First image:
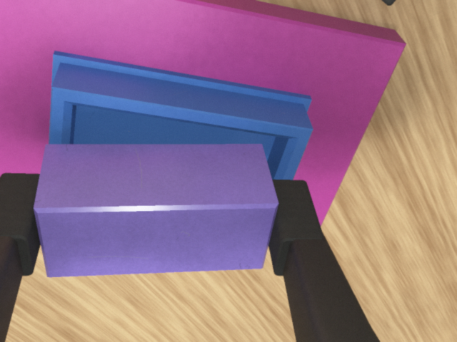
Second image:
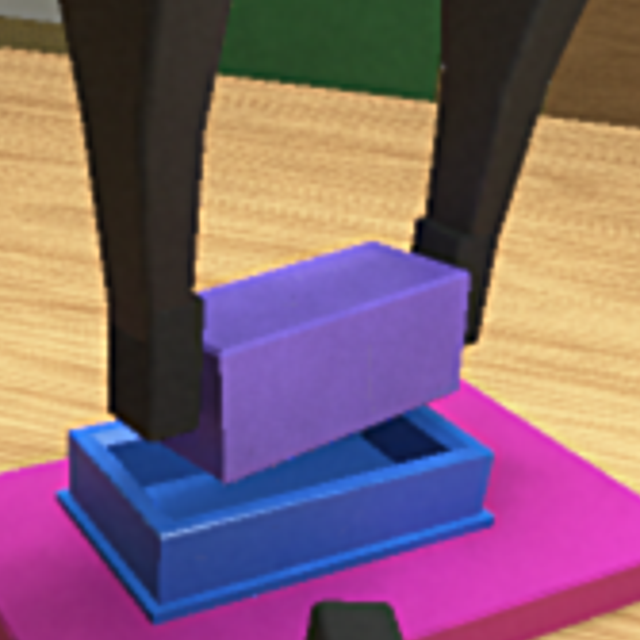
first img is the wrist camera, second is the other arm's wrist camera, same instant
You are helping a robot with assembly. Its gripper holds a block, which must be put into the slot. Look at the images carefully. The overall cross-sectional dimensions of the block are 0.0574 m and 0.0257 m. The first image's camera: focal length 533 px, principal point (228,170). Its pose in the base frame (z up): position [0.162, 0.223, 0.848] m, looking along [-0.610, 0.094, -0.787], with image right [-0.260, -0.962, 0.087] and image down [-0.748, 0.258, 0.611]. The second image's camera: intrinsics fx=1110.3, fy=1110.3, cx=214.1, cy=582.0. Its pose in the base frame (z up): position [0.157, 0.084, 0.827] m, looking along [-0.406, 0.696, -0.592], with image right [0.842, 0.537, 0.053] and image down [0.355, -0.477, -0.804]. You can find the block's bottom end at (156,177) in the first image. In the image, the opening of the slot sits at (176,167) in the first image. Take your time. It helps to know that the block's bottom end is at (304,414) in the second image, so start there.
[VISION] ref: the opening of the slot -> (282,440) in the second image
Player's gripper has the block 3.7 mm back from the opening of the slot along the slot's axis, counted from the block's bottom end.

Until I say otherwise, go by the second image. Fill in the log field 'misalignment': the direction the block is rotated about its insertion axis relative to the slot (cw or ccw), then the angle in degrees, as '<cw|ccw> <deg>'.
ccw 8
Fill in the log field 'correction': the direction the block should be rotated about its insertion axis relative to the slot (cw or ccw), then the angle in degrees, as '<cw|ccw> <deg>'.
cw 8
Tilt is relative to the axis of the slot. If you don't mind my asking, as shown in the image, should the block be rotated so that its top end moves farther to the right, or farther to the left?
Its top end should move 5° farther to the right.
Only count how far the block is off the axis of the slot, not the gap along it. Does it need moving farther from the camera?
No.
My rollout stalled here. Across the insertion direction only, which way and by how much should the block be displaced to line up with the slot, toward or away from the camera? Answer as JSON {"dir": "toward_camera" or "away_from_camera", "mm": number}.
{"dir": "toward_camera", "mm": 4}
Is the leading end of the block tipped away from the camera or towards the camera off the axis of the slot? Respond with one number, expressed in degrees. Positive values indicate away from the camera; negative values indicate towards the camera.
-1
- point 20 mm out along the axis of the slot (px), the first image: (176,214)
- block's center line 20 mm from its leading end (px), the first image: (159,229)
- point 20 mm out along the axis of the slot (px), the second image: (292,342)
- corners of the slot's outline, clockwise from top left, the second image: (104,436), (369,381), (456,444), (174,513)
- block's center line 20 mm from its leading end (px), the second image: (305,314)
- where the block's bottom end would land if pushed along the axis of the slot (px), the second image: (302,431)
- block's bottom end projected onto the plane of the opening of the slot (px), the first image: (156,169)
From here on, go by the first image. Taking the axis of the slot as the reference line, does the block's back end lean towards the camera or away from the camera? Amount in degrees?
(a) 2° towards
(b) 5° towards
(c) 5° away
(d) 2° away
c
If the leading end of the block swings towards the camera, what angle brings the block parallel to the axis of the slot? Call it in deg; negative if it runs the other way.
-5
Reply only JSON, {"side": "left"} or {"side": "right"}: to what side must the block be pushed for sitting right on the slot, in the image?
{"side": "right"}
